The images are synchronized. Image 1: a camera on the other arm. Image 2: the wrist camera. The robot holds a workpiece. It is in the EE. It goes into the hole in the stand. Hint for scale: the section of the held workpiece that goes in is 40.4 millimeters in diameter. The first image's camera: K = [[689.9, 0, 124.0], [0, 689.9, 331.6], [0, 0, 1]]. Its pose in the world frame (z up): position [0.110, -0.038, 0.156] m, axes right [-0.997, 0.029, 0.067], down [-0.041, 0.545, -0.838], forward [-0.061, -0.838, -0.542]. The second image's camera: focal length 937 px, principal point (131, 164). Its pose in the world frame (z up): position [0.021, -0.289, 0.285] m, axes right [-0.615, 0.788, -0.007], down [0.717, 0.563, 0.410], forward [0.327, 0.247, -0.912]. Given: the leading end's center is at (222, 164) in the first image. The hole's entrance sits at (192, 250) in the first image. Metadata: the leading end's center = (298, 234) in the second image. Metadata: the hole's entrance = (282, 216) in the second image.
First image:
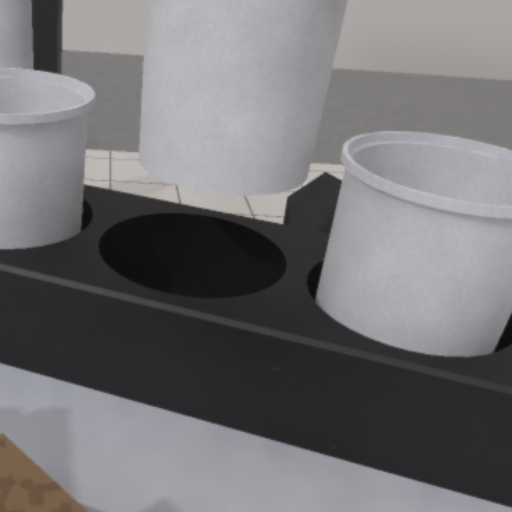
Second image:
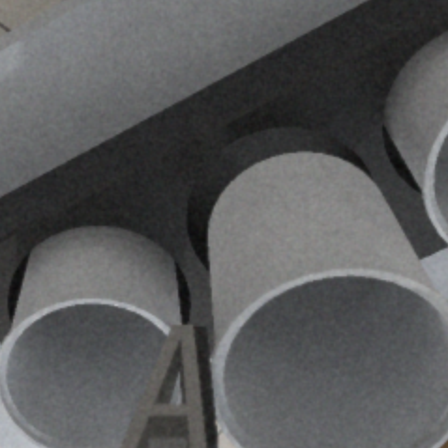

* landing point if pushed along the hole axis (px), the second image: (284, 193)
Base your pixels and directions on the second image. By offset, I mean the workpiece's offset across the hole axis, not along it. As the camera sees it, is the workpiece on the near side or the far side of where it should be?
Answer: the near side
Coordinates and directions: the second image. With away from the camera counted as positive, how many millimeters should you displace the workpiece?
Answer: 5.9 mm
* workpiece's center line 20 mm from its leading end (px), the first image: (234, 78)
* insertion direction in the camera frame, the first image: [-0.07, 0.84, 0.54]
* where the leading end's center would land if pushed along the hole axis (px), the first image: (210, 245)
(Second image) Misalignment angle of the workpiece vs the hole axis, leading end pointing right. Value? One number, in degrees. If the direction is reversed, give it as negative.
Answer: 1
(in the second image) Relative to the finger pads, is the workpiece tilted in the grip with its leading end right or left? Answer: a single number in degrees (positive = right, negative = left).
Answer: 1
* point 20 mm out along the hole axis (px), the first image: (202, 174)
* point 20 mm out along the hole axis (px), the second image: (294, 256)
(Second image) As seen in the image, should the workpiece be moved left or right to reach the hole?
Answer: Left
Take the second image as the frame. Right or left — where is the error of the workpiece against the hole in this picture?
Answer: Right
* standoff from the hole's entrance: 21.4 mm
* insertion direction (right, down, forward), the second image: [0.01, -0.41, 0.91]
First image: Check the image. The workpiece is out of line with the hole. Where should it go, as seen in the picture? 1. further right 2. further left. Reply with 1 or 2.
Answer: 2
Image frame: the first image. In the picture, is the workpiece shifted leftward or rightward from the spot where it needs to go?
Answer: It's shifted rightward.
